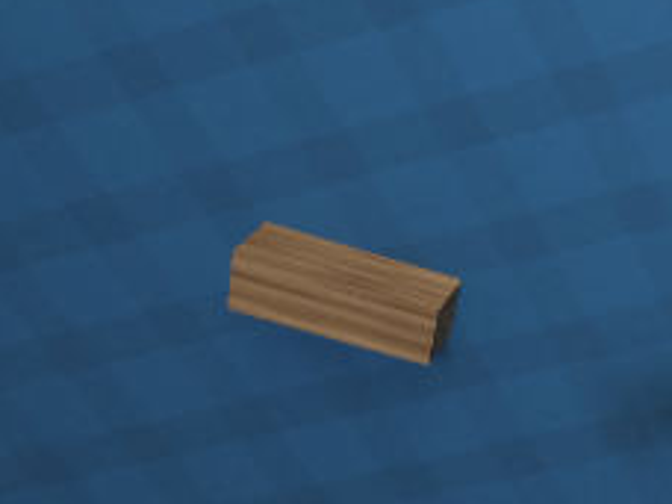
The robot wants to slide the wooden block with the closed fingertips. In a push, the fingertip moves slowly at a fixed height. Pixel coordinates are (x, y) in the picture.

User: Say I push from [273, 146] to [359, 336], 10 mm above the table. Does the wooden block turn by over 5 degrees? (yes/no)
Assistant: yes
